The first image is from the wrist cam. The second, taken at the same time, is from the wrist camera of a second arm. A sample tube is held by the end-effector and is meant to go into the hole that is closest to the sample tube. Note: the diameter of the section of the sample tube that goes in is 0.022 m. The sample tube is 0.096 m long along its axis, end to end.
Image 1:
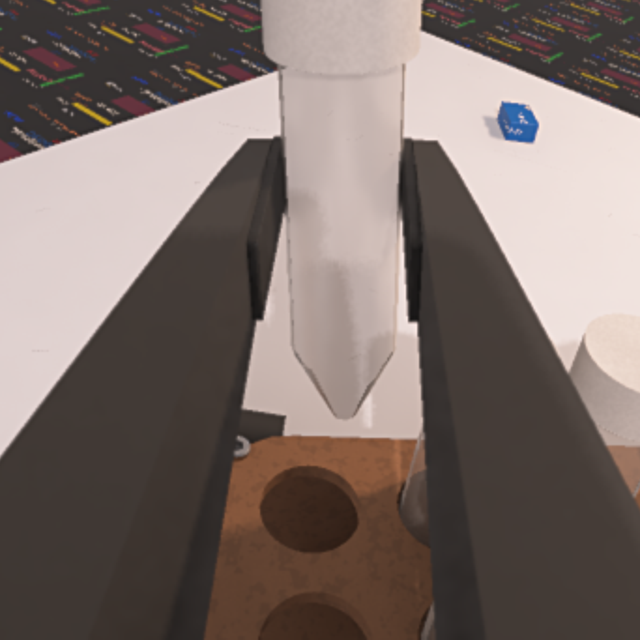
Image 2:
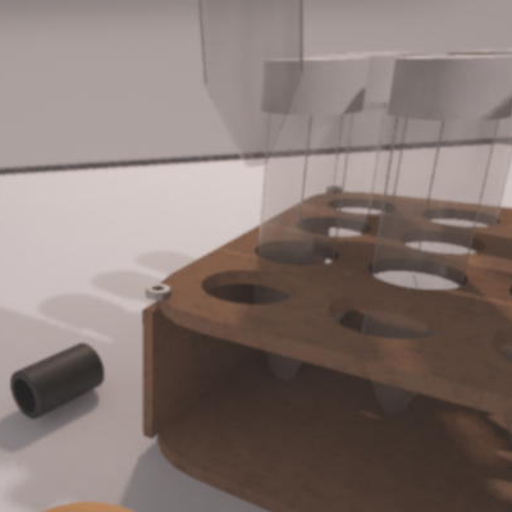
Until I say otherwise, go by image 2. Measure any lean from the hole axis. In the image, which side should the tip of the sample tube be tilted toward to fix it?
Left
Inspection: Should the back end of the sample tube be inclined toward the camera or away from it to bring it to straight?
The back end should be inclined 6.5° away from the camera.
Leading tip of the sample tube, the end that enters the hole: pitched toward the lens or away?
Away
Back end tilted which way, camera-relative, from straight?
Toward the camera.
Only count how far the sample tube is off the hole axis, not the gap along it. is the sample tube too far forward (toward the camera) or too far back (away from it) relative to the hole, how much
too far back, 4 mm
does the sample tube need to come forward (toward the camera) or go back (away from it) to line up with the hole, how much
forward, 4 mm
